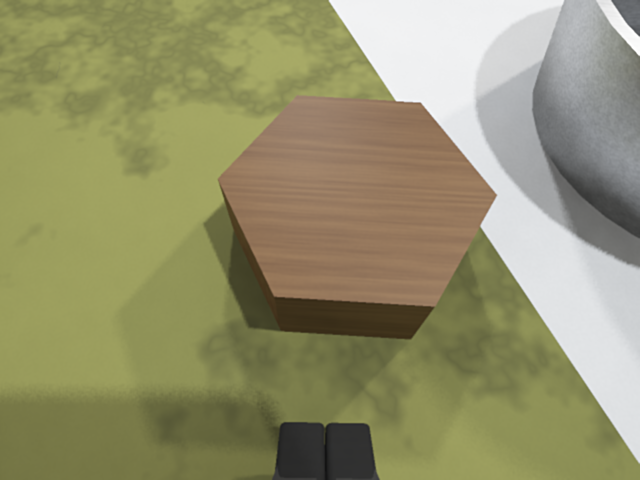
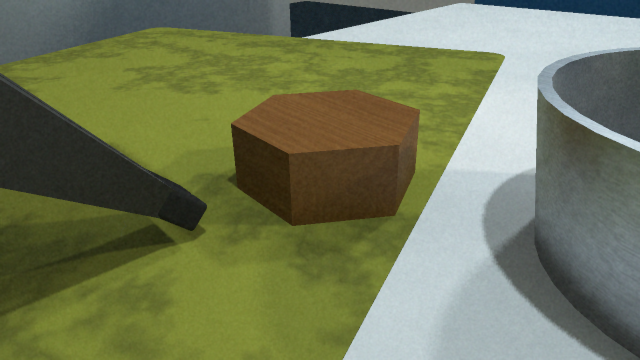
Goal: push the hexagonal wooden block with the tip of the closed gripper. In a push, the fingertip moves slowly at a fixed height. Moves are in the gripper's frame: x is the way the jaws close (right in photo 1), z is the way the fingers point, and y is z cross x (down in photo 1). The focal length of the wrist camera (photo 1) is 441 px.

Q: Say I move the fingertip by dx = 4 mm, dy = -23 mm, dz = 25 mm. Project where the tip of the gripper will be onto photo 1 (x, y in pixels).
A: [343, 289]

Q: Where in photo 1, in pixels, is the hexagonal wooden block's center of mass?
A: [352, 214]

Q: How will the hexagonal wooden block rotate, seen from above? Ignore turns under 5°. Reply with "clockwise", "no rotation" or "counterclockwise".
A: no rotation
